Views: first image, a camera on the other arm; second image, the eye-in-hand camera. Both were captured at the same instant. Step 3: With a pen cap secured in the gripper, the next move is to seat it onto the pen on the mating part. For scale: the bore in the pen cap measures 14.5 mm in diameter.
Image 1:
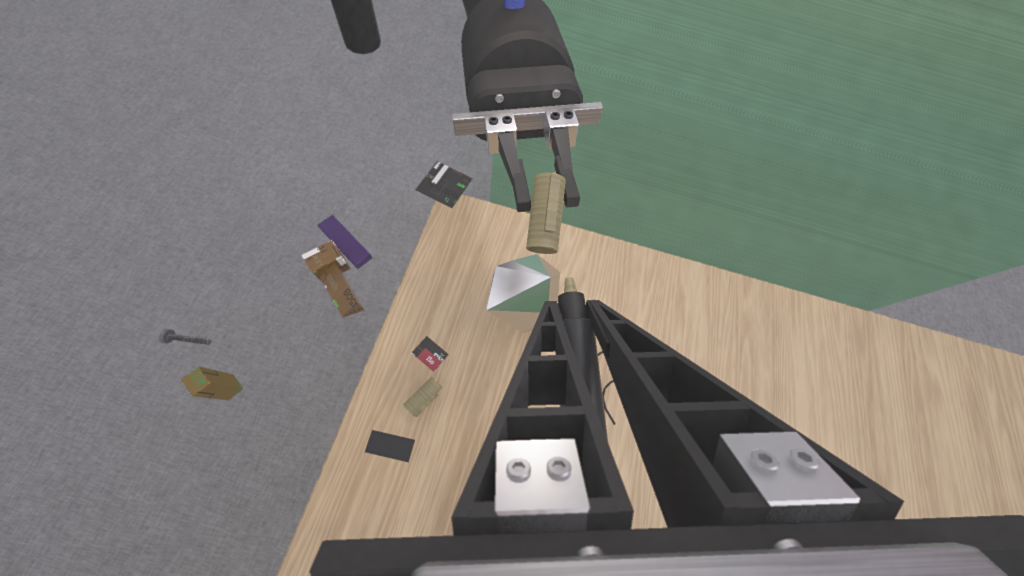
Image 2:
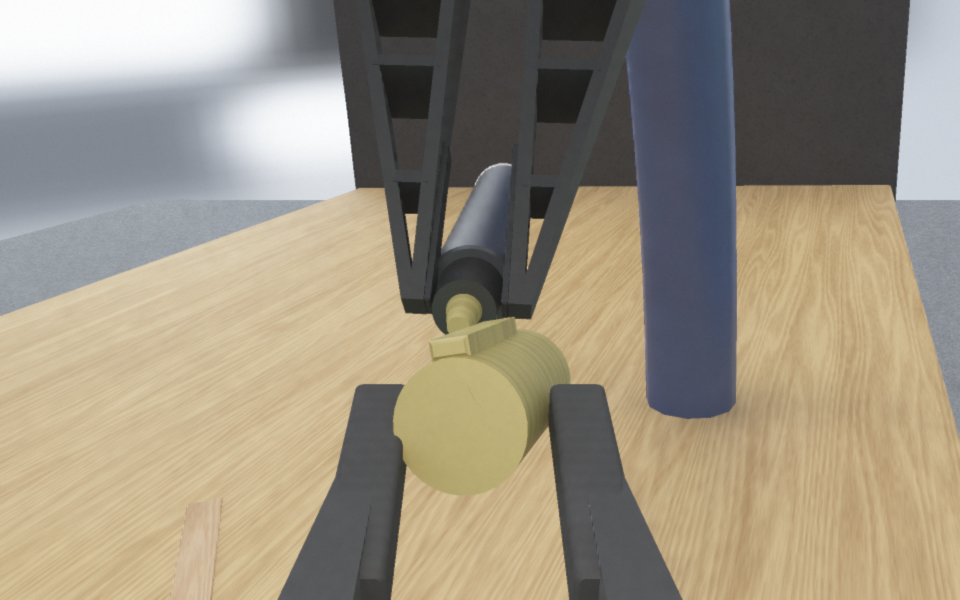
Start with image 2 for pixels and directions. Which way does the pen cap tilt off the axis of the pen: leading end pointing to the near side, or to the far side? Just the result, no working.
Far side
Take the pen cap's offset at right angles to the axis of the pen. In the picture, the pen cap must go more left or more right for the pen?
More left
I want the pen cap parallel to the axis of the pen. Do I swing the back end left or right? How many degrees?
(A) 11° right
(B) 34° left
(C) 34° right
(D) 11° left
A
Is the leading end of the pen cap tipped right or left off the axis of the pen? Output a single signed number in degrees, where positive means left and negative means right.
-11
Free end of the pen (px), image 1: [569, 278]
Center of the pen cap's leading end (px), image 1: [541, 250]
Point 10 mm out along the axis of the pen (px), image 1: [567, 260]
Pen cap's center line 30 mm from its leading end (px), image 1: [548, 194]
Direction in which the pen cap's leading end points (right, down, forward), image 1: [-0.12, 0.98, -0.14]
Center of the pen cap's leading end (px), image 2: [520, 378]
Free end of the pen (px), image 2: [458, 327]
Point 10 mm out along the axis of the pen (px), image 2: [451, 348]
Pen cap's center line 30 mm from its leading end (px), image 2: [475, 413]
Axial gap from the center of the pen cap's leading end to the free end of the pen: 17 mm
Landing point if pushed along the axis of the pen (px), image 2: [524, 340]
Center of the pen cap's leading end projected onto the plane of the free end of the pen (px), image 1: [544, 281]
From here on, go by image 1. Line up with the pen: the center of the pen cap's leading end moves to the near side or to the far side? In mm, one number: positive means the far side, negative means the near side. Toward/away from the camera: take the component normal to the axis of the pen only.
0
